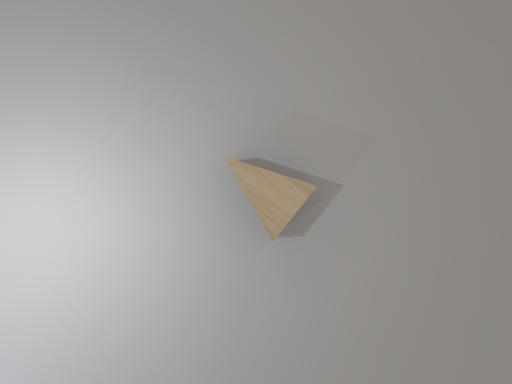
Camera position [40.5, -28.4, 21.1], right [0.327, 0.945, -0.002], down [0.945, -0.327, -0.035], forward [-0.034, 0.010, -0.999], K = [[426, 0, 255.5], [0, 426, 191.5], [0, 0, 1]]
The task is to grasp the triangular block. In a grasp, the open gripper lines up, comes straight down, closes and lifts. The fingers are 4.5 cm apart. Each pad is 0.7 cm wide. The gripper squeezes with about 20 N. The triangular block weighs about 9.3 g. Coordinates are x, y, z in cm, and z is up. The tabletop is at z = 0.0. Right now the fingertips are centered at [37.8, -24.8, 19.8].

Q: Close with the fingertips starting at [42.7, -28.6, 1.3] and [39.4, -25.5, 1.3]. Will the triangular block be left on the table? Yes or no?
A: No
